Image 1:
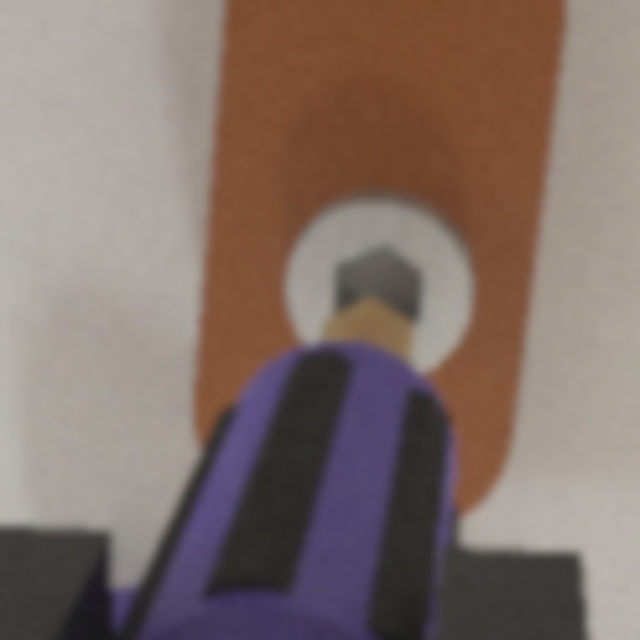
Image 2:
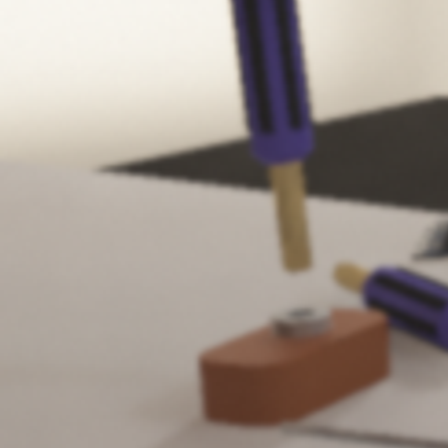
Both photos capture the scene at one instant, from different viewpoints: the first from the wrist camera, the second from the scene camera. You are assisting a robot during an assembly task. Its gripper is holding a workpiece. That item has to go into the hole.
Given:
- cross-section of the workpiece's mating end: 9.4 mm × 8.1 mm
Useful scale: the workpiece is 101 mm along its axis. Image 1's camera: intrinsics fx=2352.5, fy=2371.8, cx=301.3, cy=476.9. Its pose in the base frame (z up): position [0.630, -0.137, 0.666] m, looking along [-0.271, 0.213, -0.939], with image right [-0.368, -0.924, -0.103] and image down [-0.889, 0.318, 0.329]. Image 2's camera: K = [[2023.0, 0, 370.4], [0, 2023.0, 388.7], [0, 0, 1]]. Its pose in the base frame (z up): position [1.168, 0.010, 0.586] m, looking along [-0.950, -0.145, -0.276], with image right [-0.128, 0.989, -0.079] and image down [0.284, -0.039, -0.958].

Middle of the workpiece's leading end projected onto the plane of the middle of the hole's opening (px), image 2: [302, 312]
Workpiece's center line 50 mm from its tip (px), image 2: [277, 106]
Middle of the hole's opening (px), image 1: [378, 293]
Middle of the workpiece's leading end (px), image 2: [298, 269]
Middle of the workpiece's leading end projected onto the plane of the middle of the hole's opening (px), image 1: [379, 307]
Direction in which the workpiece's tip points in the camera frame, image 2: [0.11, 0.94, 0.31]
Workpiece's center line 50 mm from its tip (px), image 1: [327, 502]
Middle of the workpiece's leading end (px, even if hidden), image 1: [369, 344]
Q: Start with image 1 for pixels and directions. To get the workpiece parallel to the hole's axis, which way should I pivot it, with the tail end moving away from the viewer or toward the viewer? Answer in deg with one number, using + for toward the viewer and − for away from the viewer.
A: -3
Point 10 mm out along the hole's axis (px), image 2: [297, 281]
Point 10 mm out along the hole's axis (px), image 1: [370, 320]
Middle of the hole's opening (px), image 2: [300, 313]
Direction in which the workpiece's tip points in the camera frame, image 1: [0.09, -0.28, 0.95]
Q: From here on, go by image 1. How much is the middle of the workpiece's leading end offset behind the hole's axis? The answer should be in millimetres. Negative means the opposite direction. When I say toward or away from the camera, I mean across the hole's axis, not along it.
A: 1
